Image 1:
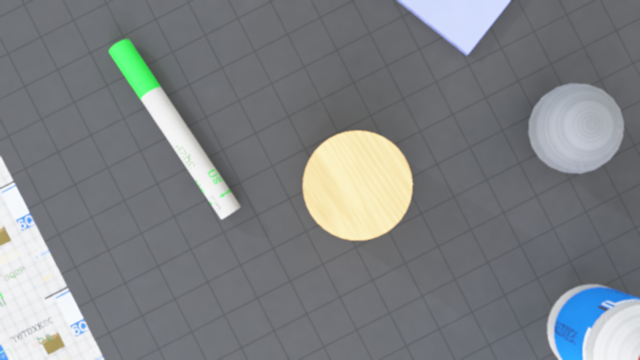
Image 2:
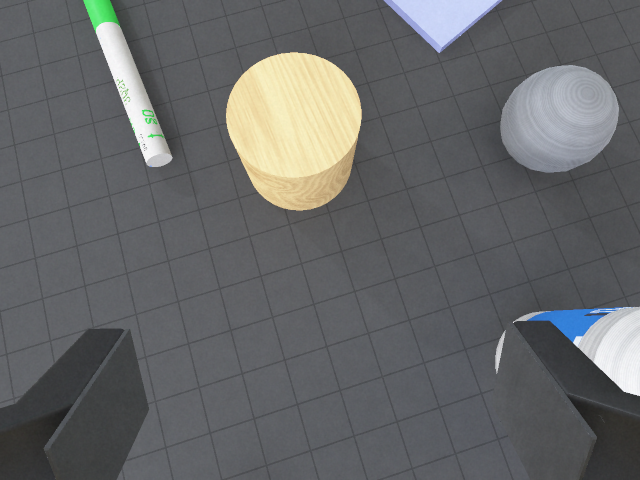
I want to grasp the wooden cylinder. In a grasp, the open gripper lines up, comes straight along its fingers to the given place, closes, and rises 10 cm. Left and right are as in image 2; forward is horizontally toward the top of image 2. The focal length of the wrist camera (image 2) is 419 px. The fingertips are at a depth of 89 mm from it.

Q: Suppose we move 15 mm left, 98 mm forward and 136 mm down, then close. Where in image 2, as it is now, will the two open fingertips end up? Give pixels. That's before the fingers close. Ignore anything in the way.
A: (227, 167) and (359, 164)

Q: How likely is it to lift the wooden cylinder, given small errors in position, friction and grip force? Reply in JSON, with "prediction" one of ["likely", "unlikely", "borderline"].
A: {"prediction": "likely"}

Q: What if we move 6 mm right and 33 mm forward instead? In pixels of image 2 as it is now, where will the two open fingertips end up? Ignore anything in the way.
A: (177, 219) and (511, 213)

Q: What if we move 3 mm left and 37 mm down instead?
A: (182, 356) and (435, 351)

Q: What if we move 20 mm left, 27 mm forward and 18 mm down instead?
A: (101, 257) and (386, 252)

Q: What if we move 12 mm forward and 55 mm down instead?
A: (209, 315) and (429, 311)
